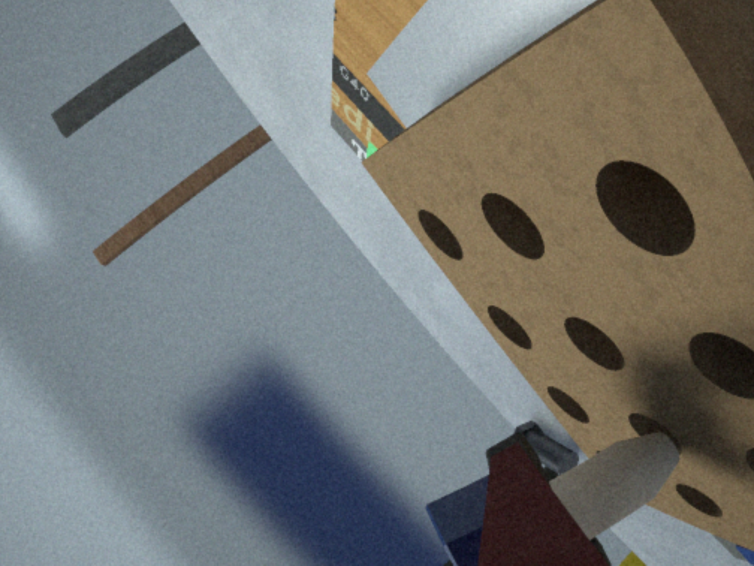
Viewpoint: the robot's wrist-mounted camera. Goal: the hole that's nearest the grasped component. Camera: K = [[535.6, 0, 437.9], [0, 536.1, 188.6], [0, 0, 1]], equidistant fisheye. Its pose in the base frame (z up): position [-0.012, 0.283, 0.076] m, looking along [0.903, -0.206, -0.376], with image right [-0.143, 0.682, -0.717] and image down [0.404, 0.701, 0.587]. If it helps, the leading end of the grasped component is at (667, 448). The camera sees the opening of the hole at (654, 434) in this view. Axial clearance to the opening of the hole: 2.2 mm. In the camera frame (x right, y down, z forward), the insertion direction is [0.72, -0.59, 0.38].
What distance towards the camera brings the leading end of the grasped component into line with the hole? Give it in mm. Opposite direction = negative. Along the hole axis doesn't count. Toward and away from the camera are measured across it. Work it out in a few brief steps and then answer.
Leading end at (667, 448), hole at (654, 434)
Gap along the axis ≈ 2.2 mm
Pushed straight in, it lands at (673, 439)
Its miss has a component of 7.4 px nearer to the camera
Scale that way ≈ 1.74 px/mm
Offset = 7.4 / 1.74 = 4.3 mm
Answer: -4.3

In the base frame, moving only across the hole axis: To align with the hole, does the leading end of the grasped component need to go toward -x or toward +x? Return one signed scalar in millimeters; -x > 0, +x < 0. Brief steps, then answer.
Move to the right ≈ -3.7 mm, along [-0.43, 0.90, 0.00]
Move further from the camera ≈ 4.2 mm, along [0.90, 0.43, 0.00]
x: -3.7 × -0.43 + 4.2 × 0.9 = 5.4 mm
Answer: -5.4

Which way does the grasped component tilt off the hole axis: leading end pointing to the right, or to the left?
right

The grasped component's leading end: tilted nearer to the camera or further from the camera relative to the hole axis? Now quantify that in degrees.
5° further

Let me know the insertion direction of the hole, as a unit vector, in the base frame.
[0.00, 0.00, -1.00]

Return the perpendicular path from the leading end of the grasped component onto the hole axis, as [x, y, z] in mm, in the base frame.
[5.4, -1.5, 0.0]

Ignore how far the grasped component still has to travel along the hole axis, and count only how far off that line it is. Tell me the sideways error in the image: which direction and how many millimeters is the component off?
Right, 3.7 mm

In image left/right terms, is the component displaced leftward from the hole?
No

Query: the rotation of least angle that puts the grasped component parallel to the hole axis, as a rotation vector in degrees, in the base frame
[-18, -3, 0]

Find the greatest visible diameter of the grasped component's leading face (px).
37

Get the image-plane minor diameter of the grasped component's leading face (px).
15

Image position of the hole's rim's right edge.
(681, 453)

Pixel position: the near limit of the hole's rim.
(661, 425)

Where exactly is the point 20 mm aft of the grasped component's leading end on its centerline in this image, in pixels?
(578, 505)

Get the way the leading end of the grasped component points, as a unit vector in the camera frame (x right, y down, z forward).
[0.90, -0.36, 0.25]

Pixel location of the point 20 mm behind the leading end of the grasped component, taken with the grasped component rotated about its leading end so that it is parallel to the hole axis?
(599, 531)
